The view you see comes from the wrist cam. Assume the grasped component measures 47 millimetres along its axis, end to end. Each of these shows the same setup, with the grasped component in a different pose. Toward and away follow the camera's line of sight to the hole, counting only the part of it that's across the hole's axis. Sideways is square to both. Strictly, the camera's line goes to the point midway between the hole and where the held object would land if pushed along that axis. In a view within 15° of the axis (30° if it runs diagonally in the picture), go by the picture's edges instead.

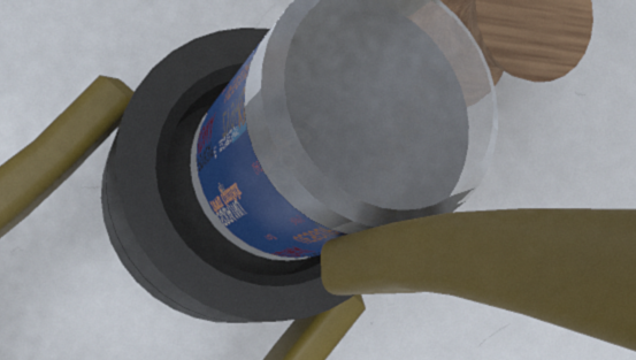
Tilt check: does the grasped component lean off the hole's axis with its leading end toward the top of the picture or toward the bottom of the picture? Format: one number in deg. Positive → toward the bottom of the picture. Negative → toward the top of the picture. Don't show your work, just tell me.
0
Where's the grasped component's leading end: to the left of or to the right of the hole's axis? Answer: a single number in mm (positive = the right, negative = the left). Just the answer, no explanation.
0
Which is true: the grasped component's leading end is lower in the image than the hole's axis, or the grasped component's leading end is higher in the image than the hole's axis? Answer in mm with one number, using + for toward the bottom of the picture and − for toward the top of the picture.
0

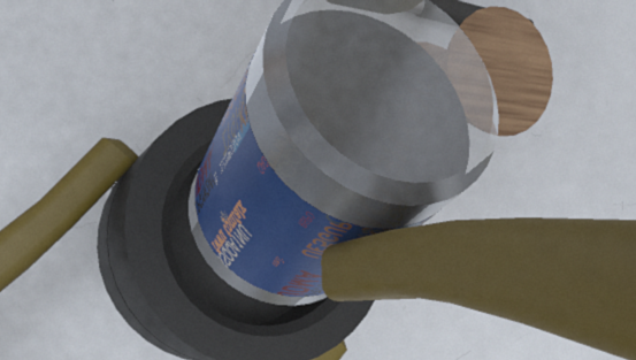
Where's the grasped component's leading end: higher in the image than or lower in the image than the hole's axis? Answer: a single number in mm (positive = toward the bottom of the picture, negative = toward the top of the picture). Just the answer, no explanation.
-1
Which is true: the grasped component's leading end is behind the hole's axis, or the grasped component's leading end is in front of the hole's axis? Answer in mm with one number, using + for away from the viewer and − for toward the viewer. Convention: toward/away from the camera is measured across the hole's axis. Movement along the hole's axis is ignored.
-3

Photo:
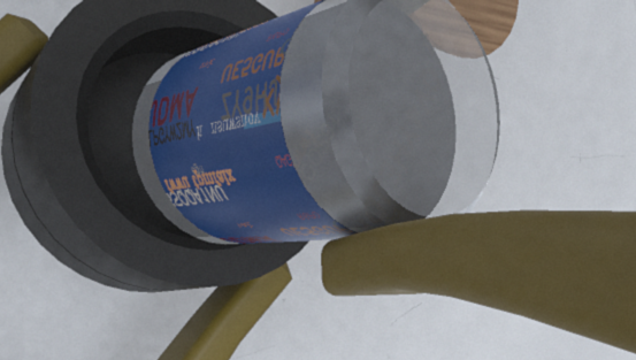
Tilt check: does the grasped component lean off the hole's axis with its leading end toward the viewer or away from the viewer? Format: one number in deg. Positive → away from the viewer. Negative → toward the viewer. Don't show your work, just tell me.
-8
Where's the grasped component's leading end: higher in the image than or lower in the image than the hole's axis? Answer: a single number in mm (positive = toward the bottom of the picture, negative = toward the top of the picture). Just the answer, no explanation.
3

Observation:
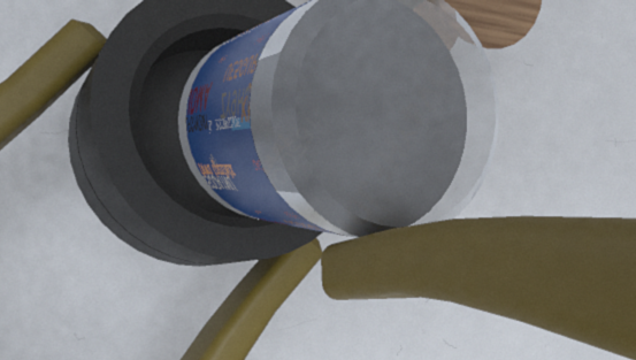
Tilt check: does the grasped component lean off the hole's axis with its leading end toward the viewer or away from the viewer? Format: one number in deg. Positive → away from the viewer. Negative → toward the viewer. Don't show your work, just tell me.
5
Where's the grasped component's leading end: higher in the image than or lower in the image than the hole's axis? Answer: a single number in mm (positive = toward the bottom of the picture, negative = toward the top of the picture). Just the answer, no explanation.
3

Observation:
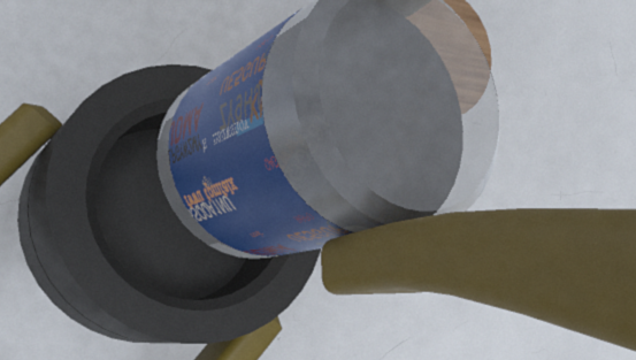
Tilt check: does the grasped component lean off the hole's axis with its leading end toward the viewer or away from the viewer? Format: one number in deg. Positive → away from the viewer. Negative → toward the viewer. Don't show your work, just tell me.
-2
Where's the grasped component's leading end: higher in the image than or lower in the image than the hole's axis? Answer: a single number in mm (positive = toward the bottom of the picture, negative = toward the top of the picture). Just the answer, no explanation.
-3
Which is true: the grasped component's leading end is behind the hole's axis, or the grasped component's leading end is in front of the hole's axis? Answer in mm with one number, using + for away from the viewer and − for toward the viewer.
3

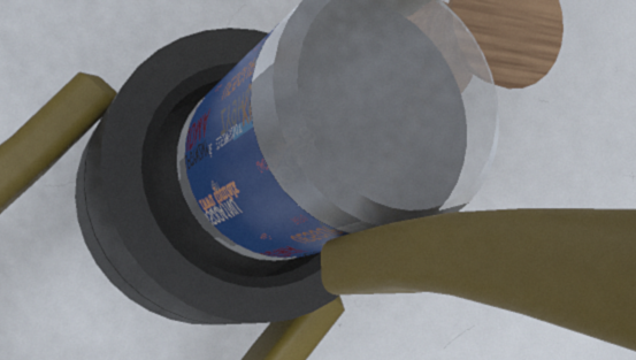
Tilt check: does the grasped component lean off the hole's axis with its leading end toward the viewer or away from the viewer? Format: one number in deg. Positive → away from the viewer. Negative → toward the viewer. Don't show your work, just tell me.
0
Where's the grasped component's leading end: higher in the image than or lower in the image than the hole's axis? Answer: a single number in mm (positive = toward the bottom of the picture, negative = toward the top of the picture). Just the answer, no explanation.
0
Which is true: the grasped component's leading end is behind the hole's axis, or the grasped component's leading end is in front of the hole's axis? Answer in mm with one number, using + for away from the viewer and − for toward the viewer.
0
